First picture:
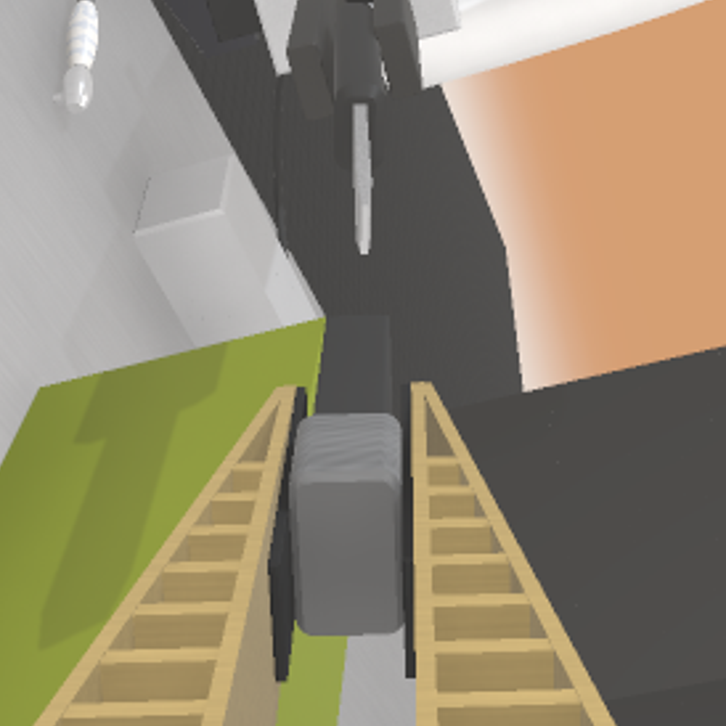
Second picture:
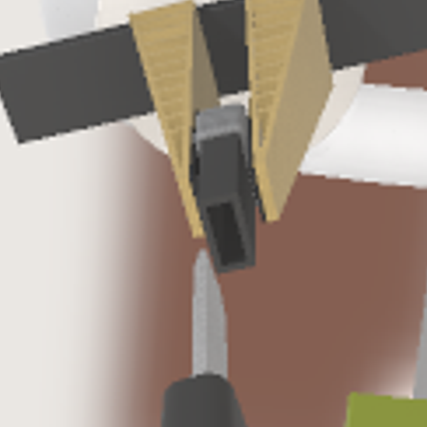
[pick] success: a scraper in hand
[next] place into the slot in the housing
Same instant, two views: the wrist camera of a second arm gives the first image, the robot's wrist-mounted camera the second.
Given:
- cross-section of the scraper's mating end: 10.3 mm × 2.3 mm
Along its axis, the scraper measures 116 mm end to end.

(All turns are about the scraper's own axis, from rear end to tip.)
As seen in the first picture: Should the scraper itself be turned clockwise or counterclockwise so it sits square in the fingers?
Counterclockwise
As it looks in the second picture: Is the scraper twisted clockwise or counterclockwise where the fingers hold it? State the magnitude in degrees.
Counterclockwise, 16 degrees
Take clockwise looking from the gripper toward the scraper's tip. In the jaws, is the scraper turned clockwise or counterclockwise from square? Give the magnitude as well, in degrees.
Counterclockwise, 16 degrees
